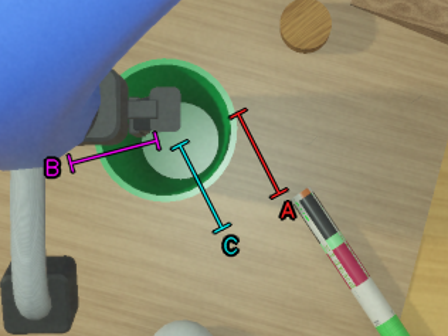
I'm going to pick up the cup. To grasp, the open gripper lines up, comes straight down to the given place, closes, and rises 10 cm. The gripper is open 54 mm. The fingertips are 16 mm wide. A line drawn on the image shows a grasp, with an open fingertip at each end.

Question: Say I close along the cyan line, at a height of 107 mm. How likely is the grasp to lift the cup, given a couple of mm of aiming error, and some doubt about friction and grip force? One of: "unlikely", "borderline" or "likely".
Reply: likely
